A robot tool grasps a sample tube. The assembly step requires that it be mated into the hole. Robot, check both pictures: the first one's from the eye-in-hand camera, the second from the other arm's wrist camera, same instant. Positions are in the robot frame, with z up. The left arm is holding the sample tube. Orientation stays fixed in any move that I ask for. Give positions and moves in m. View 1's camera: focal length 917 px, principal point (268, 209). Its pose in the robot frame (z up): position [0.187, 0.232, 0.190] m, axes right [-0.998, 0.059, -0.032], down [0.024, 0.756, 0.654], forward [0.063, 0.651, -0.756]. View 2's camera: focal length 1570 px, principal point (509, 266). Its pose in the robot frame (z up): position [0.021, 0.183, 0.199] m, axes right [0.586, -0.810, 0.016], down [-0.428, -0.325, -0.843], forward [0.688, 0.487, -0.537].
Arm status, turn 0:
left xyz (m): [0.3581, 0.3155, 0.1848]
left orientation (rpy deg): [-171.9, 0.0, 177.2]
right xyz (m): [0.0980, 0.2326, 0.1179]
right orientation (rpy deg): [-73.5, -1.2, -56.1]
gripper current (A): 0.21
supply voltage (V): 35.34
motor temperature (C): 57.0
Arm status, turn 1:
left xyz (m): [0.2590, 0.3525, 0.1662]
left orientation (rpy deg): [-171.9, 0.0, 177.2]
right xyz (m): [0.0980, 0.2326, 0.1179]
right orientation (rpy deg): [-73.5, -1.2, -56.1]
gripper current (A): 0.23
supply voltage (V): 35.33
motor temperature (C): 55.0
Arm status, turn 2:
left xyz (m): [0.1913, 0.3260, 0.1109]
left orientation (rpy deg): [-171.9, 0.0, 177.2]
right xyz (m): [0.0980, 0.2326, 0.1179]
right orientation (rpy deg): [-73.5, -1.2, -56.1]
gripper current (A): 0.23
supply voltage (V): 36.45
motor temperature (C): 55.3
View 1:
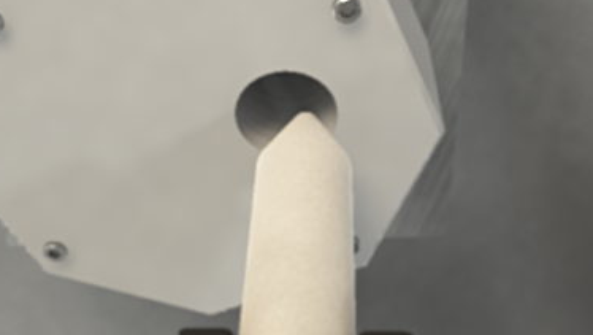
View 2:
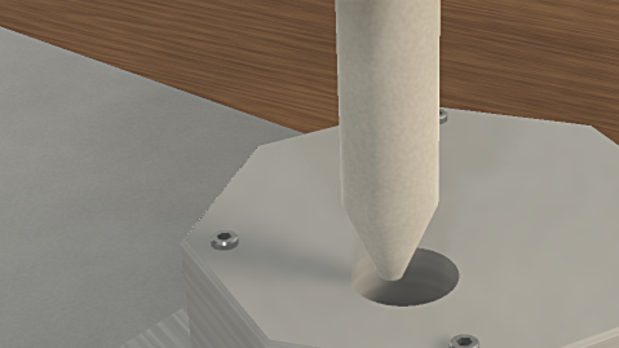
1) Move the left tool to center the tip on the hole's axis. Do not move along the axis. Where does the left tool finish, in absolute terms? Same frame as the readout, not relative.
[0.1948, 0.3260, 0.1109]
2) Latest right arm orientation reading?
[-73.5, -1.2, -56.1]
